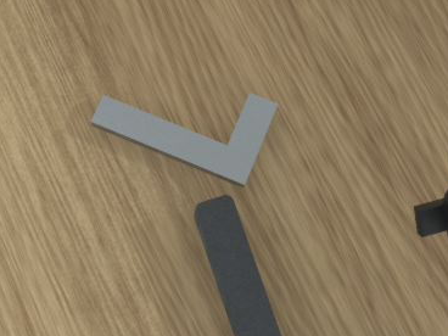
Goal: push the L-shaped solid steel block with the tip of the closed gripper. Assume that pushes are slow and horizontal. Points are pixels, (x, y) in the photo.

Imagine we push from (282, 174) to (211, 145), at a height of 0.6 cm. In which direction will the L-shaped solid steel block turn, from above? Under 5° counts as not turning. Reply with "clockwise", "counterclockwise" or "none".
none
